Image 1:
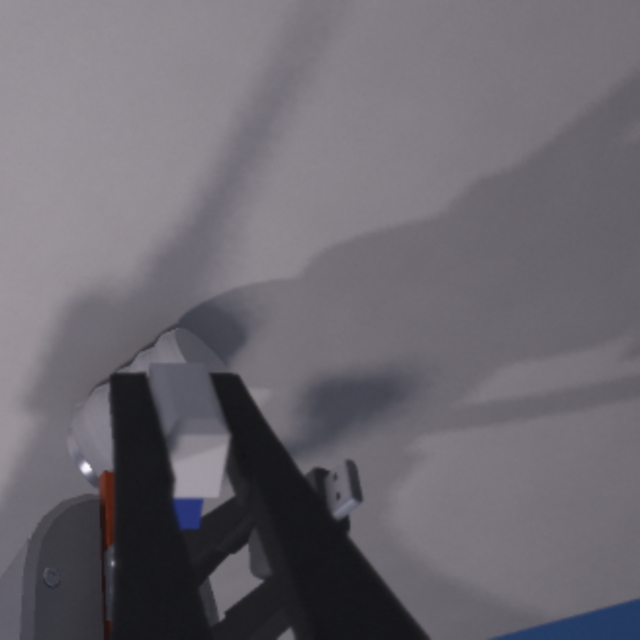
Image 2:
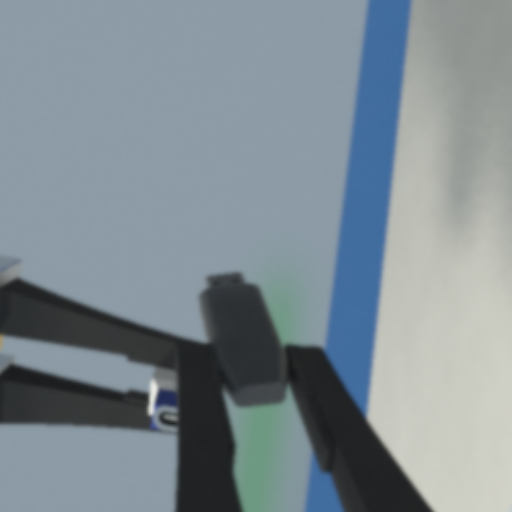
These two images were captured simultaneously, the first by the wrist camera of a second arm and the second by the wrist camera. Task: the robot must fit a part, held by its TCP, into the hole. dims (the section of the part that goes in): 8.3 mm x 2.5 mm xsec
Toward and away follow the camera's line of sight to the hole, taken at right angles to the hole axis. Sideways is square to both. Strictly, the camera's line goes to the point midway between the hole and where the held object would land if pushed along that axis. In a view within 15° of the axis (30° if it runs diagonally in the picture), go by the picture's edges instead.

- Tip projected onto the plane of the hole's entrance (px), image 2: (223, 274)
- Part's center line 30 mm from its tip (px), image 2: (254, 378)
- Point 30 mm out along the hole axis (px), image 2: (165, 501)
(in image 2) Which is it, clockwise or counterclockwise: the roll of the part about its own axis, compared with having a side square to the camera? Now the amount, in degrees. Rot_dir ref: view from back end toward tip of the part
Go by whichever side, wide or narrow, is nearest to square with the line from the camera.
Clockwise, 9.8°
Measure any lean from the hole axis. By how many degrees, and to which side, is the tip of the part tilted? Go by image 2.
12.4° to the left
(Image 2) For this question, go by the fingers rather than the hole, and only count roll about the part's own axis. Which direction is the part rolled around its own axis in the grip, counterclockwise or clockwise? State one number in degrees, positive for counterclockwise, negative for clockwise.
+9.0
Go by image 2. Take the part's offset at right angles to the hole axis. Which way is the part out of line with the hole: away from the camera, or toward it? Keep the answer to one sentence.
It is out of line toward the camera.
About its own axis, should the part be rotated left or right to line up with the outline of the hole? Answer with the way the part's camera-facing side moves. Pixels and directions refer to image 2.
Right
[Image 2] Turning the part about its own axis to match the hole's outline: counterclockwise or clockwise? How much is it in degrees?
Clockwise, 11.2°
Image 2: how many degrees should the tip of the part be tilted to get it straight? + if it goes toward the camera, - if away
-16.3°
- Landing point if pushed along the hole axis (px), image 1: (358, 466)
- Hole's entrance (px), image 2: (179, 420)
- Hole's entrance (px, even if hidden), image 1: (172, 498)
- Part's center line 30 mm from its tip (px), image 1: (268, 550)
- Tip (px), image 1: (354, 479)
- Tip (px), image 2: (223, 278)
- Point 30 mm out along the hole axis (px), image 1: (157, 608)
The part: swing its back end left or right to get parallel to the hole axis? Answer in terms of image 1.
Right
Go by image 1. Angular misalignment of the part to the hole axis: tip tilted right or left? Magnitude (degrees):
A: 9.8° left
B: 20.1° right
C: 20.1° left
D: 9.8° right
B
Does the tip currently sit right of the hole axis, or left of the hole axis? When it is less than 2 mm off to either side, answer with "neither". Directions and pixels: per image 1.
Right
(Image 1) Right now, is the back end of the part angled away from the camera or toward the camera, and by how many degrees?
Away from the camera, 3.2 degrees
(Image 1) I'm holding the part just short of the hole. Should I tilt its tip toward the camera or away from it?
Away from the camera.
